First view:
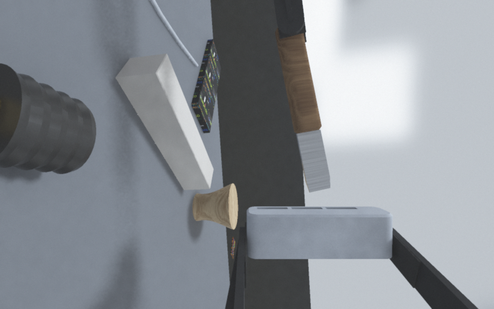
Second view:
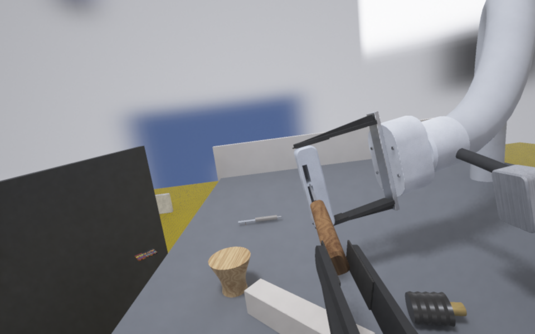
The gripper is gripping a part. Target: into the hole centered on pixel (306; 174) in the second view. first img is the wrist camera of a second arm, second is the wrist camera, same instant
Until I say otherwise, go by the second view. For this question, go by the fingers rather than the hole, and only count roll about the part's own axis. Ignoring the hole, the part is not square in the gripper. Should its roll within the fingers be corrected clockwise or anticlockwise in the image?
Clockwise

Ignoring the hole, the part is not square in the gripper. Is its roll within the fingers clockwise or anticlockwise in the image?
Anticlockwise

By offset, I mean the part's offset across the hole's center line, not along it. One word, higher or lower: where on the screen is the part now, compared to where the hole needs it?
lower

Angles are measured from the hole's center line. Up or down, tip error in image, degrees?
Up 11°

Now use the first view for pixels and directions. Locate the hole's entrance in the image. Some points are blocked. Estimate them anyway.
(341, 208)

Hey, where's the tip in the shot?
(319, 190)

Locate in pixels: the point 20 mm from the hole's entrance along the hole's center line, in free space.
(341, 179)

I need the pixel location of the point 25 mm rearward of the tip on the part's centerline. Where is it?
(313, 155)

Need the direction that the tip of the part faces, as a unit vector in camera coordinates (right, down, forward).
[0.19, 0.98, -0.03]

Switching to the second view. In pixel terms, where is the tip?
(312, 189)

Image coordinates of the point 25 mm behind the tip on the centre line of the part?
(315, 200)

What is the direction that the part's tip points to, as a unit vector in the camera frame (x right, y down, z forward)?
[0.02, -0.32, 0.95]

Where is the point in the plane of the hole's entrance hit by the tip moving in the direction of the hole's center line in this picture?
(310, 187)

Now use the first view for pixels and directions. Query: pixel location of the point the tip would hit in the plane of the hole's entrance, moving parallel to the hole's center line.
(319, 208)
